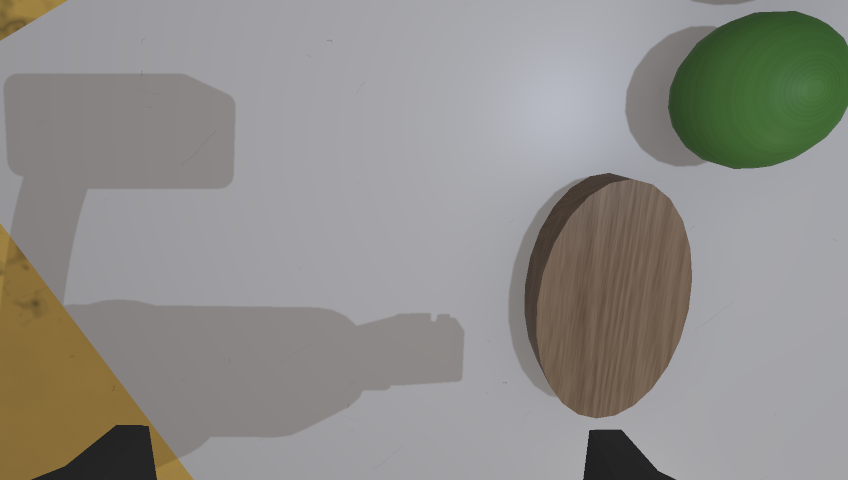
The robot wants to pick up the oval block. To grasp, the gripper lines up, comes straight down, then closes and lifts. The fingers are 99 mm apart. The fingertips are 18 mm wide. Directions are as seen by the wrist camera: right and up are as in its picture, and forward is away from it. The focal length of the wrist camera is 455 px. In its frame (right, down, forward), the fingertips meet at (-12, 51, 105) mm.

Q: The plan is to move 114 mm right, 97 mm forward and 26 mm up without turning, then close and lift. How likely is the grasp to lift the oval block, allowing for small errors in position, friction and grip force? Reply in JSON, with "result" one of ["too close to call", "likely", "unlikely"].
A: {"result": "unlikely"}

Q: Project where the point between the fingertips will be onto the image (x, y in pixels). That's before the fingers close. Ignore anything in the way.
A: (654, 296)

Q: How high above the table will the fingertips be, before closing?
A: 7 mm
